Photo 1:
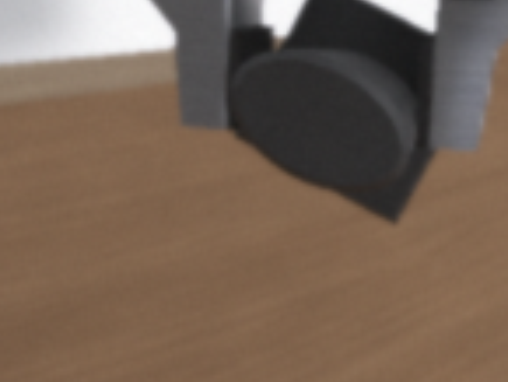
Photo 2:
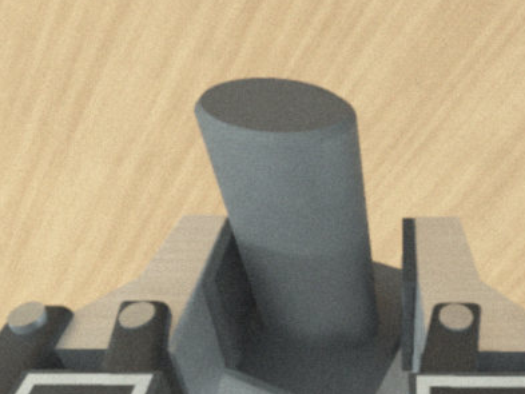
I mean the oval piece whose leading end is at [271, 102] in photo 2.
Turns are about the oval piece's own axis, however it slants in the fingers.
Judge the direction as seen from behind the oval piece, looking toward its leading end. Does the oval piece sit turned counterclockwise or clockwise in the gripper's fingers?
counterclockwise
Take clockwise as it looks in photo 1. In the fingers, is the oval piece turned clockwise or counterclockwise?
clockwise
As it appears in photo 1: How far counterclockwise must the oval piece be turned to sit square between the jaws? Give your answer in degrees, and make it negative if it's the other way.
24.3
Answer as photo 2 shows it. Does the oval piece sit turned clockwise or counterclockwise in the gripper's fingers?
clockwise
